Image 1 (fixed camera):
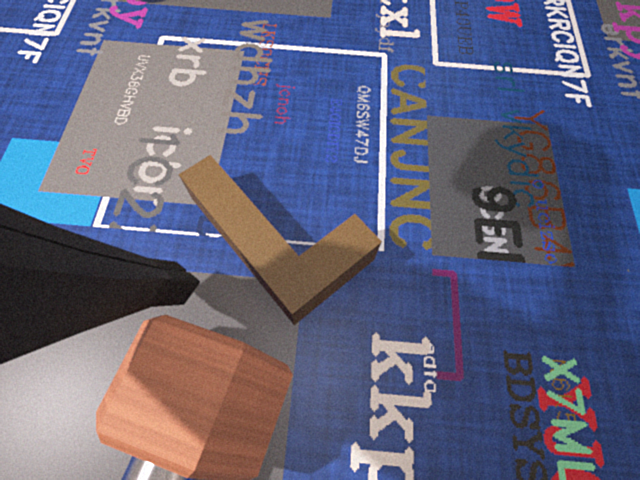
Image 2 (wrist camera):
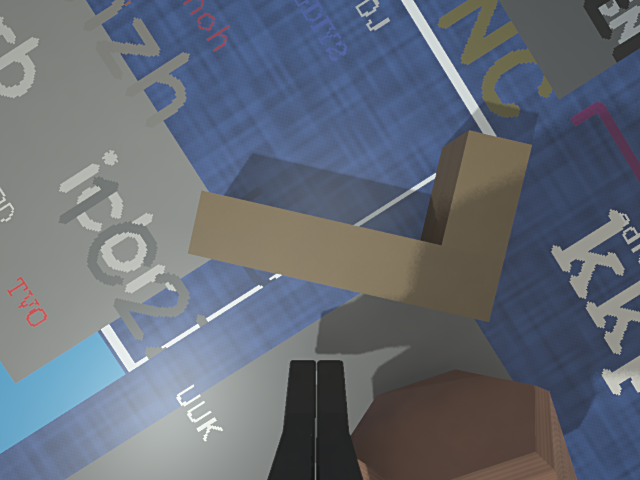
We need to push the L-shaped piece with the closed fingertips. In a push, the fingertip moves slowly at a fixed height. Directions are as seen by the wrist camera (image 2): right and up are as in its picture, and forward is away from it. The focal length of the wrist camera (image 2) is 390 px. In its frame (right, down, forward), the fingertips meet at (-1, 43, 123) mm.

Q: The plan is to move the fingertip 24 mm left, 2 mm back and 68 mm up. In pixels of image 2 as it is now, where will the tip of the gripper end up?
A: (240, 160)

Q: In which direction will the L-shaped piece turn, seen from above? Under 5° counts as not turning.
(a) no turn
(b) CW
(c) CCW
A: b

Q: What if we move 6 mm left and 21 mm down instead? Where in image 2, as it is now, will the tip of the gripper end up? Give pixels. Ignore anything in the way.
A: (296, 442)

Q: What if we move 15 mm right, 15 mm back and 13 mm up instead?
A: (370, 347)
